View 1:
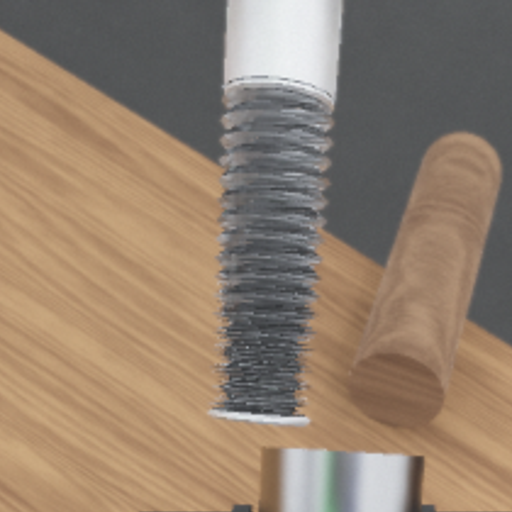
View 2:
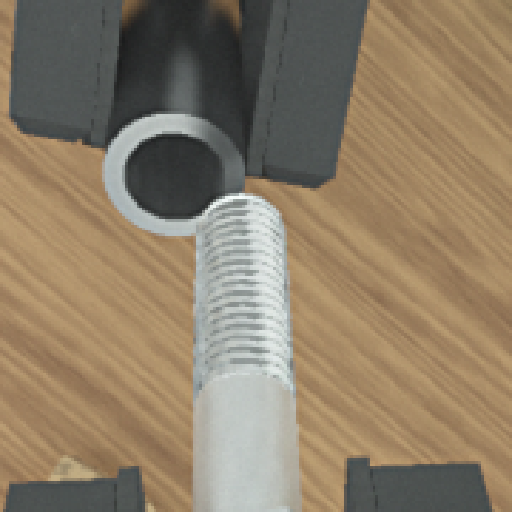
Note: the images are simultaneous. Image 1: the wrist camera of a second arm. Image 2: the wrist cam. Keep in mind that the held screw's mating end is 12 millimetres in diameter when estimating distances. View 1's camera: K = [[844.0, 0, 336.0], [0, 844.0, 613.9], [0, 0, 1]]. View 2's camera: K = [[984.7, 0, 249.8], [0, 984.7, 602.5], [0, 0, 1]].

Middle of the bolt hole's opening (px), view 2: (174, 178)
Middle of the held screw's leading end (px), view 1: (259, 421)
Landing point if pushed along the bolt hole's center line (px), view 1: (258, 446)
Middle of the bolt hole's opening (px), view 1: (343, 451)
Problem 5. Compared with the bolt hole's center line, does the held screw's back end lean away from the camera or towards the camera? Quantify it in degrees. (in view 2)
4° towards
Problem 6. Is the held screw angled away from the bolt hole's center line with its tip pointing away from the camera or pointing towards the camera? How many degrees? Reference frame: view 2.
4° away
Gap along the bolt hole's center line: 0.0028 m
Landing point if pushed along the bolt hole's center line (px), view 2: (240, 217)
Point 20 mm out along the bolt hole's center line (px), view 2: (172, 289)
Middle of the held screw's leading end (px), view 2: (241, 231)
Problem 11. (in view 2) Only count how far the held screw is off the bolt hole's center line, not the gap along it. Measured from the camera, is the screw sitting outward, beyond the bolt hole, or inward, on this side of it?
Outward
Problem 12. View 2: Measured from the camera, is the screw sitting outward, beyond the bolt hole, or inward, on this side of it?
Outward
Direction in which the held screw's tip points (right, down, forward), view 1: [-0.09, 0.96, 0.26]
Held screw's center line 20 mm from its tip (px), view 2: (243, 333)
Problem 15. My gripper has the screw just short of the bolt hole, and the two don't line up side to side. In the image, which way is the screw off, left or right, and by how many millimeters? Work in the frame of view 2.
Right, 8.6 mm
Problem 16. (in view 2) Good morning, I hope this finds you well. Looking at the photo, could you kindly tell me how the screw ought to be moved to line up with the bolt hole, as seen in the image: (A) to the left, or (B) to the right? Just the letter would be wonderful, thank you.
A
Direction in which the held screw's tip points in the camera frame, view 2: [-0.02, -0.83, 0.56]
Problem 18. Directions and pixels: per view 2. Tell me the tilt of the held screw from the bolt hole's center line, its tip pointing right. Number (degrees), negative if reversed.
1
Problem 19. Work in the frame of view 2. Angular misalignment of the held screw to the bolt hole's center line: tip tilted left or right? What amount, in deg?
1° right
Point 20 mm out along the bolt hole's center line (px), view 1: (355, 260)
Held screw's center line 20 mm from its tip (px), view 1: (271, 233)
